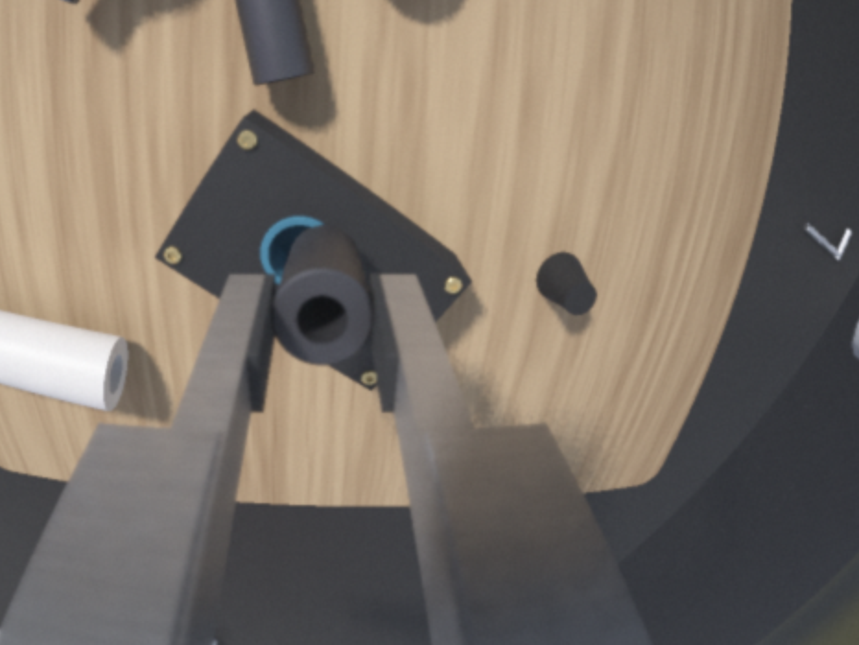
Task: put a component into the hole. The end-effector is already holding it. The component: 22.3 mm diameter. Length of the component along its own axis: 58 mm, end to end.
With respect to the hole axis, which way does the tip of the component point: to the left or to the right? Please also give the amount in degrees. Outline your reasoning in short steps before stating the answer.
Tip at (324, 258)
50 mm back along its center line: (322, 308)
If it were straight, that would be at (325, 339)
The difference has a component of 4.5 px to the left
At about 4.32 px/mm, that's 4.5 / 4.32 = 1.0 mm
Its back end leans asin(1.0 / 50) = 1° that way, so its tip points to the right
Answer: 1° right
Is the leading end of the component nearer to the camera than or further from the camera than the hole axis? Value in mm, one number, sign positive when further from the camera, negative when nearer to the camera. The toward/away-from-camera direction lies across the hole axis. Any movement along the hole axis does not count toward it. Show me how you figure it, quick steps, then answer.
Tip at (324, 258), hole at (299, 255)
Gap along the axis ≈ 13.2 mm
Pushed straight in, it lands at (324, 244)
Its miss has a component of 12.1 px nearer to the camera
Scale that way ≈ 2.68 px/mm
Offset = 12.1 / 2.68 = 4.5 mm
Answer: -4.5
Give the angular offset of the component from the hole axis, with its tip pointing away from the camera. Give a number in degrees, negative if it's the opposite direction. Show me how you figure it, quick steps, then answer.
Tip at (324, 258)
50 mm back along its center line: (322, 308)
If it were straight, that would be at (325, 339)
The difference has a component of 29.2 px nearer to the camera
At about 3.76 px/mm, that's 29.2 / 3.76 = 7.8 mm
Its back end leans asin(7.8 / 50) = 9° that way, so its tip points further from the camera
Answer: 9
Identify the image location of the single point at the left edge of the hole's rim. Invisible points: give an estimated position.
(267, 253)
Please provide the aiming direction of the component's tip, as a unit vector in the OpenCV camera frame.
[0.01, -0.27, 0.96]
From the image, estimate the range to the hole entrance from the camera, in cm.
17.9 cm
